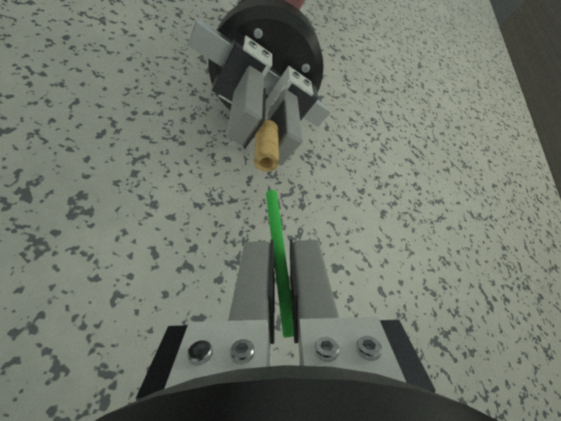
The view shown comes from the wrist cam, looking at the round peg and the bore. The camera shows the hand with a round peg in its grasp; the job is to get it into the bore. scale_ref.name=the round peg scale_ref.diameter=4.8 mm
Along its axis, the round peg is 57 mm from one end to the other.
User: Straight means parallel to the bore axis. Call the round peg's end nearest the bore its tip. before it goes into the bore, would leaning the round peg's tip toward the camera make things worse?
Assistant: yes

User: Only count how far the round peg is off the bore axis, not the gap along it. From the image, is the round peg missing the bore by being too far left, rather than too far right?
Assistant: No

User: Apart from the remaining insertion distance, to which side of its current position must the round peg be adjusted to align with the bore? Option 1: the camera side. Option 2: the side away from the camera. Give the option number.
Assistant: 1

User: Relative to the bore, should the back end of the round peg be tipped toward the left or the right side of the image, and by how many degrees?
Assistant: Toward the left side, 7 degrees
